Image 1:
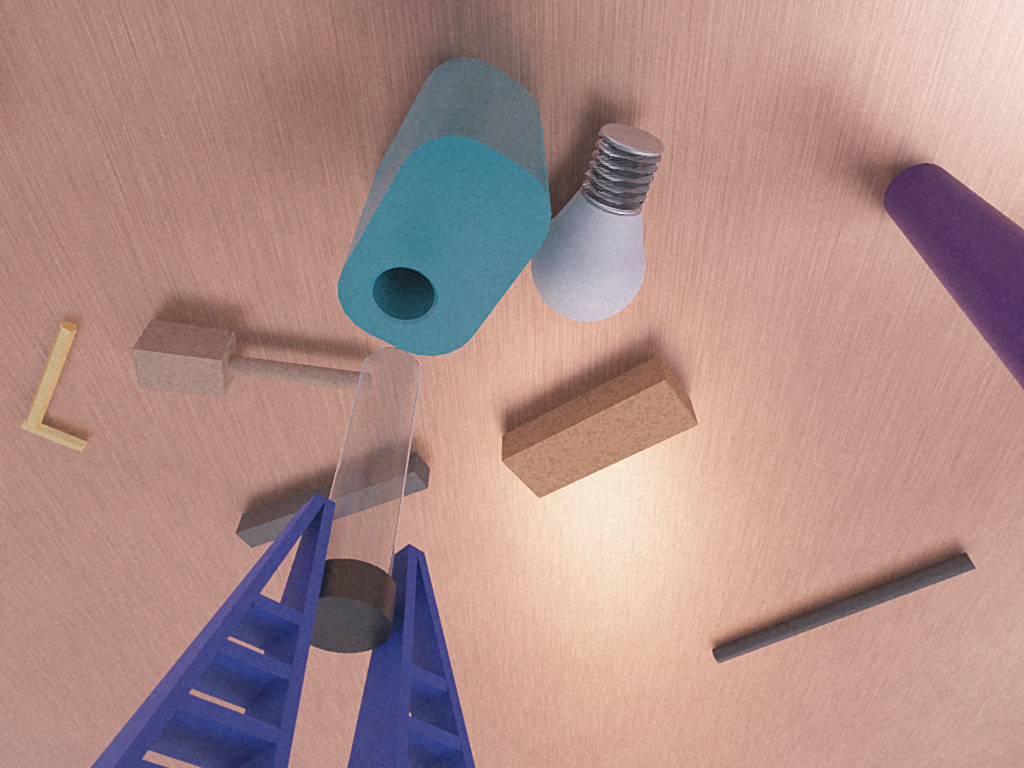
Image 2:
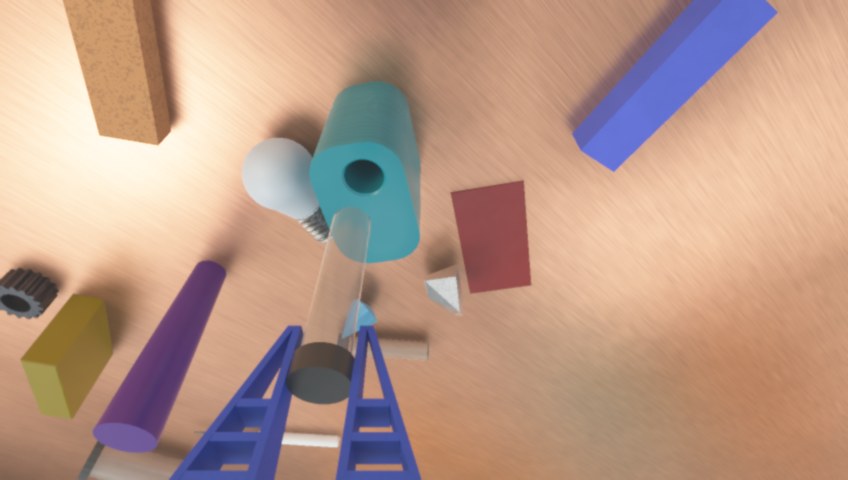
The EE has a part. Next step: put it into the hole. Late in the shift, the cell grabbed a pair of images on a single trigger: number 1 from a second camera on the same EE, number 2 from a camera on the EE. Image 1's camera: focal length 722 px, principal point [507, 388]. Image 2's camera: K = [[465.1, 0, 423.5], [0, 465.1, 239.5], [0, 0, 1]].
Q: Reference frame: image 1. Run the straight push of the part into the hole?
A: Yes. It's lined up and straight, so push it straight in.
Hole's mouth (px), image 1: [403, 296]
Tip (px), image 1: [392, 368]
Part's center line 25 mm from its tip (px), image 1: [374, 458]
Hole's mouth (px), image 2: [364, 178]
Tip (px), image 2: [352, 220]
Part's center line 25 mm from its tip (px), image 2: [340, 278]
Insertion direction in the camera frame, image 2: [0.00, -0.64, 0.77]
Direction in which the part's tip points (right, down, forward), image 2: [0.00, -0.64, 0.77]
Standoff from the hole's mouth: 2.49 cm
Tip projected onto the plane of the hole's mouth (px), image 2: [360, 177]
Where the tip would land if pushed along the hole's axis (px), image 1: [406, 299]
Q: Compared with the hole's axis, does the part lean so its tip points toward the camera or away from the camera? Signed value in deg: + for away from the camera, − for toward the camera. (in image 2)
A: 0.1
